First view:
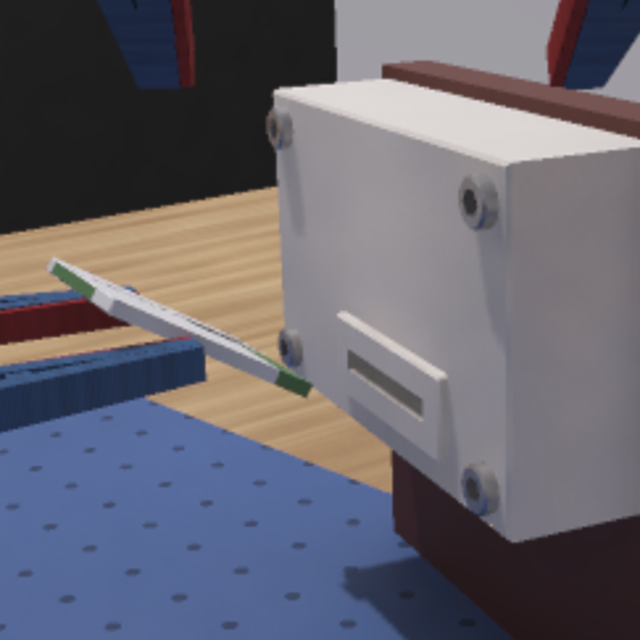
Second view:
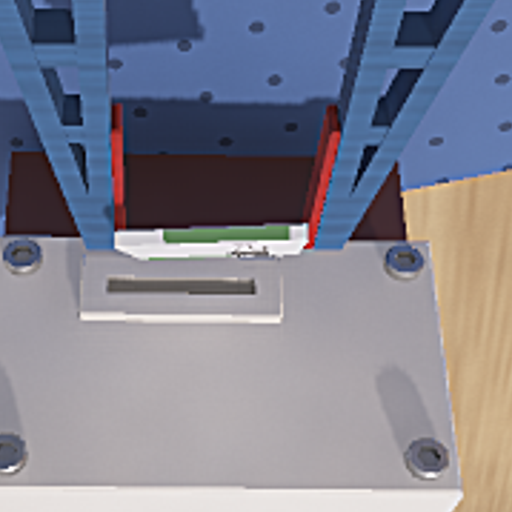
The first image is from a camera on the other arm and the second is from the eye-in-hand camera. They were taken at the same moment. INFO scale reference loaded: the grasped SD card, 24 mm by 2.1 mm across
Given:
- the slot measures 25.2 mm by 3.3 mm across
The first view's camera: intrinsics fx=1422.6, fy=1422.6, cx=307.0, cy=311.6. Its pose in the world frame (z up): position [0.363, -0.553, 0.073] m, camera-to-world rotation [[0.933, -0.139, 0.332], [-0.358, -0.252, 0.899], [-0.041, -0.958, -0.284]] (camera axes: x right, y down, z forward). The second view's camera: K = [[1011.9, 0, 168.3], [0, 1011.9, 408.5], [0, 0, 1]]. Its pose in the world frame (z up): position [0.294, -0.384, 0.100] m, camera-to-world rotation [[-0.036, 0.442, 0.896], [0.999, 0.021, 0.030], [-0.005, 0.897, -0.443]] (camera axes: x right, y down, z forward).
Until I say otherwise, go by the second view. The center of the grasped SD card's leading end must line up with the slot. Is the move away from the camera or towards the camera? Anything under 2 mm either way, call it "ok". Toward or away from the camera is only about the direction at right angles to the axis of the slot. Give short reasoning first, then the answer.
The second view: leading end at [219, 250], slot at [181, 285]
The first view: leading end at [270, 367], slot at [383, 383]
Let g be the gap along the axis, d the offset away from the second view's camera, and s the offset to the right in the second view
s ≈ 5.8 mm
In the second view it looks 5.7 mm out along the axis: 0.55 g + 0.84 d - 0.03 s = 5.7
In the first view it looks 15.3 mm out along the axis: 0.92 g + 0.17 d + 0.35 s = 15.3
Solving: g = 14.9 mm, d = -2.8 mm
Answer: Away

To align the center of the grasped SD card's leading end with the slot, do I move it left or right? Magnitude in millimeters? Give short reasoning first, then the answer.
Leading end at [219, 250], slot at [181, 285]
Gap along the axis ≈ 14.9 mm
Pushed straight in, it lands at [214, 302]
Its miss has a component of 34.2 px right
Scale that way ≈ 5.91 px/mm
Offset = 34.2 / 5.91 = 5.8 mm
Answer: Left, 5.8 mm

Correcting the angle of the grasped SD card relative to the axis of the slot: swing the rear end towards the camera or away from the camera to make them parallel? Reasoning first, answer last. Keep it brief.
Leading end at [219, 250]
30 mm back along its center line: [211, 236]
If it were straight, that would be at [234, 115]
The difference has a component of 99.4 px towards the camera
At about 6.22 px/mm, that's 99.4 / 6.22 = 16.0 mm
Its rear end leans asin(16.0 / 30) = 32° that way, so its leading end points away from the camera
Answer: Away

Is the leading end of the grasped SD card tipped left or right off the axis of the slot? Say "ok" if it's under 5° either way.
ok
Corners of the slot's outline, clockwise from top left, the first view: [347, 348], [422, 399], [423, 422], [348, 369]
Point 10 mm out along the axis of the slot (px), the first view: [318, 394]
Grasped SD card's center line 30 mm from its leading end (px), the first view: [91, 289]
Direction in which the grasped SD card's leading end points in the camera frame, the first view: [0.77, 0.36, 0.53]
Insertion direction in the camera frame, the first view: [0.93, -0.14, 0.35]
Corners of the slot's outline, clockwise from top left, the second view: [107, 276], [255, 278], [255, 294], [106, 292]
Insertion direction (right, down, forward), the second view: [-0.02, 0.44, 0.90]
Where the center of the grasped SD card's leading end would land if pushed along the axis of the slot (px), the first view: [366, 350]

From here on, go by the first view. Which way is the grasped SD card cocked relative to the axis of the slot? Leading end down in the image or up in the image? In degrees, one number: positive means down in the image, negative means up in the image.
27

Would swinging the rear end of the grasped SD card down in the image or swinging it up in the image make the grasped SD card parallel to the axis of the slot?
Down
